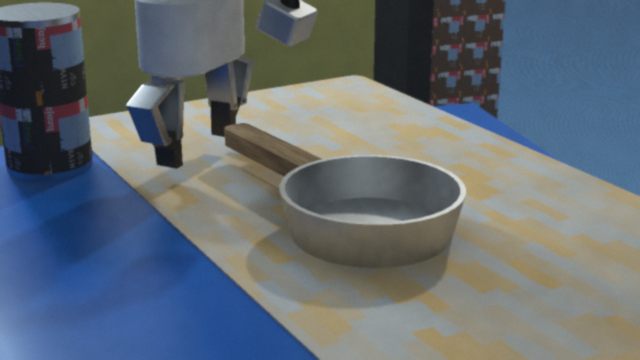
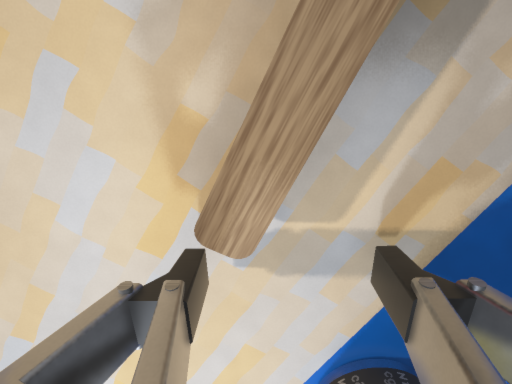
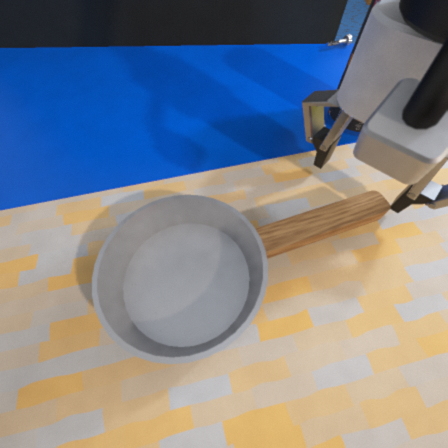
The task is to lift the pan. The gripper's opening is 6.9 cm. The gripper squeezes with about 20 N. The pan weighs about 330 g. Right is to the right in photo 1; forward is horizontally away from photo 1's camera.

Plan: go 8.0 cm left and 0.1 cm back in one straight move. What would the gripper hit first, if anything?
The can
